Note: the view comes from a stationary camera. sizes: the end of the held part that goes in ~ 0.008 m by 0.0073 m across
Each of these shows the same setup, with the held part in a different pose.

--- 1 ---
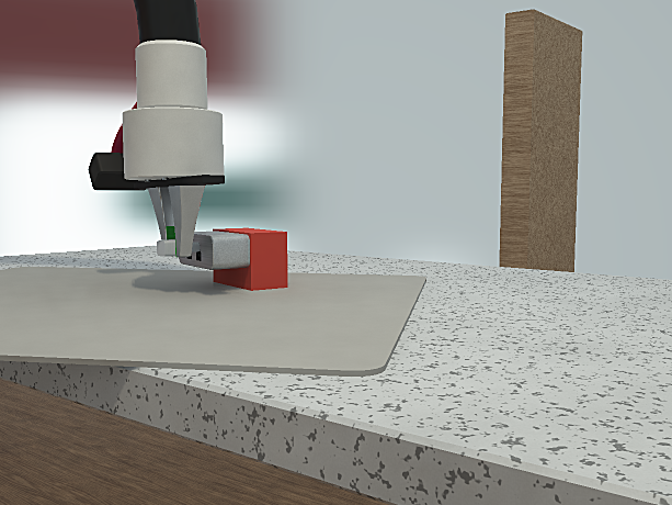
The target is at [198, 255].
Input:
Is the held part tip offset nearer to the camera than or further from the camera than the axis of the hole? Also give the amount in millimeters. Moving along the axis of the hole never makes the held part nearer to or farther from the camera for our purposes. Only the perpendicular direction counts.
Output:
5 mm nearer
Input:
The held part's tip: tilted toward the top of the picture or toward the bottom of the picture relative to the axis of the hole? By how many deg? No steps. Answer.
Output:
0°
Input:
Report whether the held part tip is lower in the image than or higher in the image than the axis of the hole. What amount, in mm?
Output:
7 mm higher
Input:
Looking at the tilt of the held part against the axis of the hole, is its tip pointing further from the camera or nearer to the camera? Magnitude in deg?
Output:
3° further

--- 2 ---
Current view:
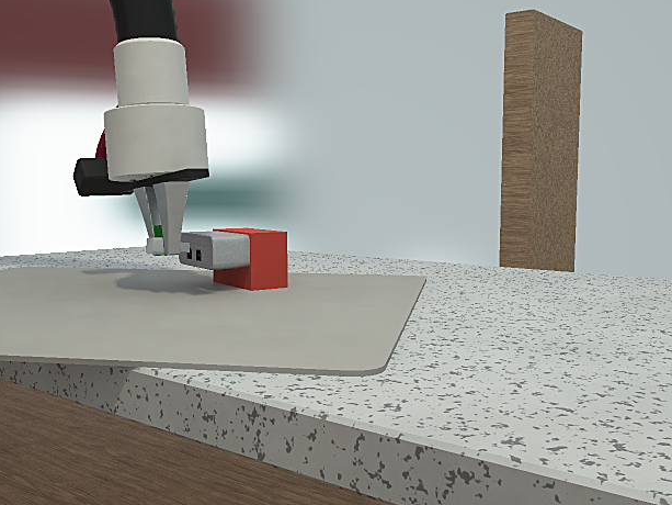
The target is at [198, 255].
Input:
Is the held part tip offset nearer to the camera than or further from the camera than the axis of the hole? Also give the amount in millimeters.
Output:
4 mm nearer
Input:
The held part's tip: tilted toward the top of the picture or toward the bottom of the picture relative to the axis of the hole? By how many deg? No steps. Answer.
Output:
5° down
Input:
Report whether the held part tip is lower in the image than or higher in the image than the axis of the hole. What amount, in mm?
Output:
6 mm higher
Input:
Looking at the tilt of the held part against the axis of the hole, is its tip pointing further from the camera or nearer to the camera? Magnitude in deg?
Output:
0°

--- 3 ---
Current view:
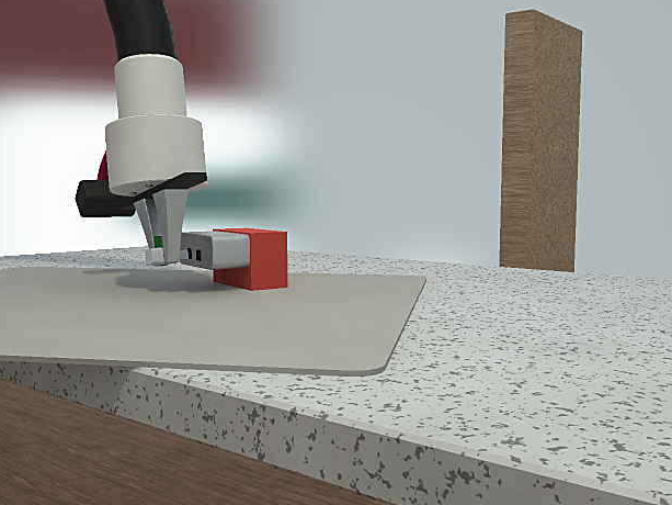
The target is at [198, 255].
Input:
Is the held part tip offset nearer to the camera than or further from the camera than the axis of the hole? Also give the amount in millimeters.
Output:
4 mm further
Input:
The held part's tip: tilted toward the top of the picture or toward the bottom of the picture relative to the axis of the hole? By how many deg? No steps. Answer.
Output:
0°
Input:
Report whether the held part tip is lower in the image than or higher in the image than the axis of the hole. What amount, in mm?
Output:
1 mm higher
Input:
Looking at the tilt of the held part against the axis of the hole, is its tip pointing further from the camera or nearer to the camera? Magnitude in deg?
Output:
0°

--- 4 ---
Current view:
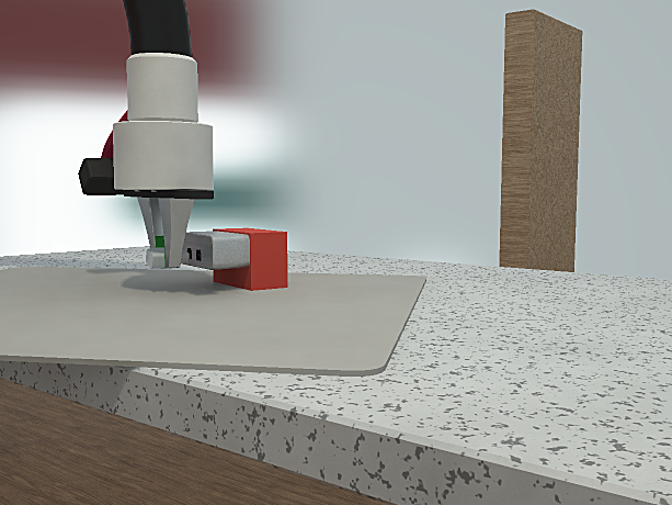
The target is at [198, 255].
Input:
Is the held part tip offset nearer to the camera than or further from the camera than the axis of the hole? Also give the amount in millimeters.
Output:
5 mm further
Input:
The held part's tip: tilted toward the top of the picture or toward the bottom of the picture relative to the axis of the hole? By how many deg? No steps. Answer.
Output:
0°
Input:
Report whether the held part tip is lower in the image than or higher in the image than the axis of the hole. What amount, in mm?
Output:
1 mm lower
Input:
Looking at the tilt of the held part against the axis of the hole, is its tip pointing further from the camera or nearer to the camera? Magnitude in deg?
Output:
0°

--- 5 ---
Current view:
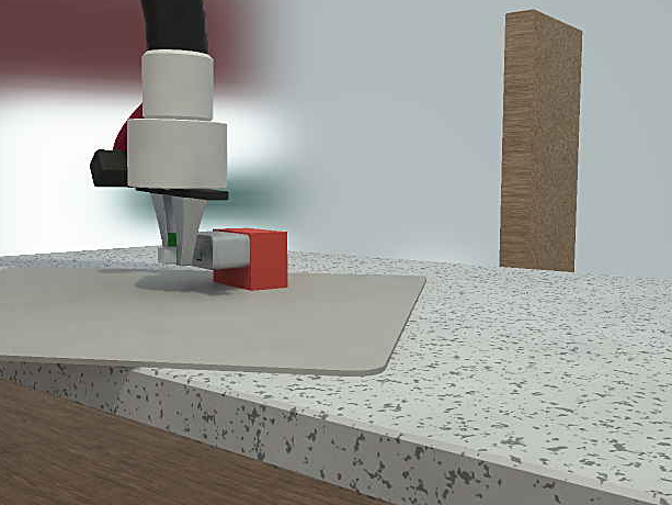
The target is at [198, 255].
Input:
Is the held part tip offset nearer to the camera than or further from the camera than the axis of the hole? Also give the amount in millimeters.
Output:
1 mm nearer
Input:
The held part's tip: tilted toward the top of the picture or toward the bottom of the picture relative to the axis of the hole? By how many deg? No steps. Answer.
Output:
0°
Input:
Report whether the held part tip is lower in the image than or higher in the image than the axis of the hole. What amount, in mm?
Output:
1 mm higher
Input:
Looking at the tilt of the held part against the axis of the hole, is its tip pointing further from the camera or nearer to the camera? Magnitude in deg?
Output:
0°

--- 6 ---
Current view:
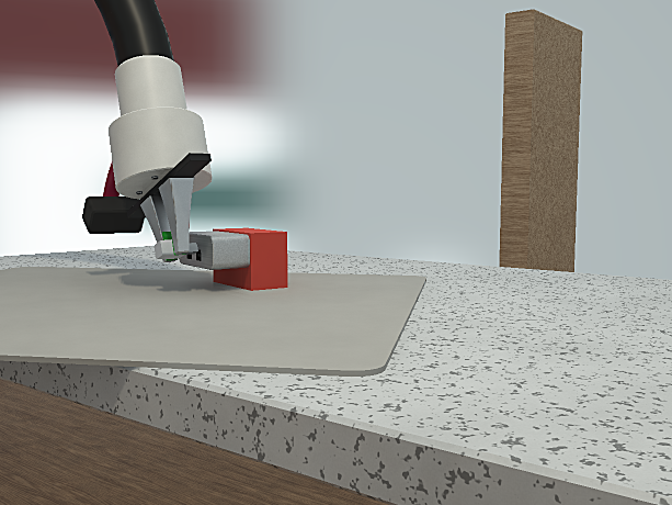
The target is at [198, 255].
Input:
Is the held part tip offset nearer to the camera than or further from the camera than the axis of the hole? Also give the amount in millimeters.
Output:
1 mm nearer
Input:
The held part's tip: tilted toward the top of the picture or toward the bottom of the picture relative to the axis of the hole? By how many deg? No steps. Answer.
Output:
0°
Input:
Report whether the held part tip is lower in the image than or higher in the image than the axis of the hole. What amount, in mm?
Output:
6 mm higher
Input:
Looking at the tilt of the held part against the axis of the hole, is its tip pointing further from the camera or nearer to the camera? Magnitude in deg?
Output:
0°

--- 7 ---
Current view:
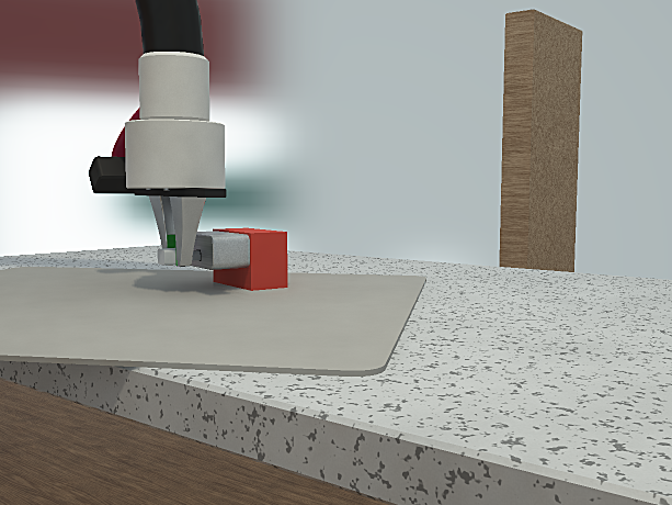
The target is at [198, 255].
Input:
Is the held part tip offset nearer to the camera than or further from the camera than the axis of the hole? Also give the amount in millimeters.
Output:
0 mm
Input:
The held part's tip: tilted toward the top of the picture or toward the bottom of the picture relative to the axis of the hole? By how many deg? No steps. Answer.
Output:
0°
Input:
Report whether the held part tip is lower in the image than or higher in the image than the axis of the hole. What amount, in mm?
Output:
0 mm
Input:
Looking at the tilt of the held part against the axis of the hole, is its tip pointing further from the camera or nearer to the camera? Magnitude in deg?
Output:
0°

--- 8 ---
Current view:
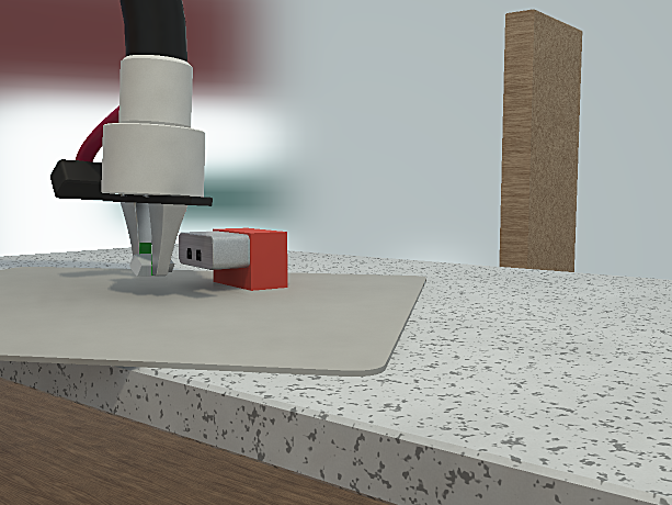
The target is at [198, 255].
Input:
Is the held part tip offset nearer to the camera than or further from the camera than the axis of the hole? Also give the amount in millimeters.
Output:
1 mm nearer
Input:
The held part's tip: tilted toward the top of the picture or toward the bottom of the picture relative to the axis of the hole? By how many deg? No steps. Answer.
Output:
3° down
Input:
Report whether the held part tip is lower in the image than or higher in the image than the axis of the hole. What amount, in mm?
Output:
7 mm lower
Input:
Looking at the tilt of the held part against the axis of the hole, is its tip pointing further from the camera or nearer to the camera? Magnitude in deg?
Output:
11° further
